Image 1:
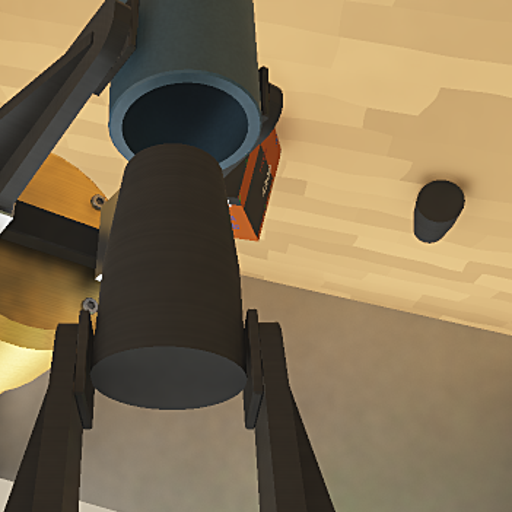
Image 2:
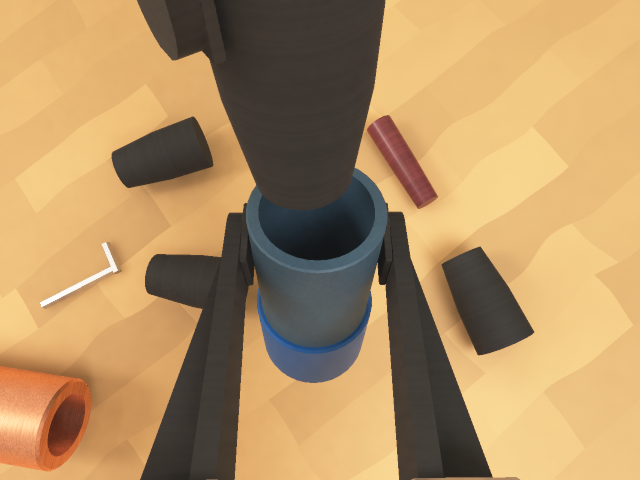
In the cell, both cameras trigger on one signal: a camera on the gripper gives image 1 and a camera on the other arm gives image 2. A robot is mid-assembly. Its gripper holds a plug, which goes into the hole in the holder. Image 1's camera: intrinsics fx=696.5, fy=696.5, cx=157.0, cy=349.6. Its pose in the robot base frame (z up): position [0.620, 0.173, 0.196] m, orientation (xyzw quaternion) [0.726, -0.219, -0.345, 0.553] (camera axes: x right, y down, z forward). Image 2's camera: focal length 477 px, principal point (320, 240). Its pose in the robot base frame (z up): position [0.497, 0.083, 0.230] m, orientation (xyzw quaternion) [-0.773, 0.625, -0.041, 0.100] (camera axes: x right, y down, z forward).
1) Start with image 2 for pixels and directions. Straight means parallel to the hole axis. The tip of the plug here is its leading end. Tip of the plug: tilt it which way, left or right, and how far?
2° to the left
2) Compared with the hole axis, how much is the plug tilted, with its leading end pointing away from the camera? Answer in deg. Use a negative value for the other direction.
-1
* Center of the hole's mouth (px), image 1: (184, 130)
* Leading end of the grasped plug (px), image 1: (173, 178)
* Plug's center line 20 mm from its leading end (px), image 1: (170, 271)
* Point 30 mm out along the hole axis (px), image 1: (187, 265)
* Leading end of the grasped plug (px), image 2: (303, 171)
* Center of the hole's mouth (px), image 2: (316, 209)
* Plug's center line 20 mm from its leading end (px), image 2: (296, 81)
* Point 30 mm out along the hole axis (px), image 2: (319, 94)
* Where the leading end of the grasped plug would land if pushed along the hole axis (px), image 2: (304, 210)
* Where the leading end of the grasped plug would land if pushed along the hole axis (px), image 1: (172, 125)
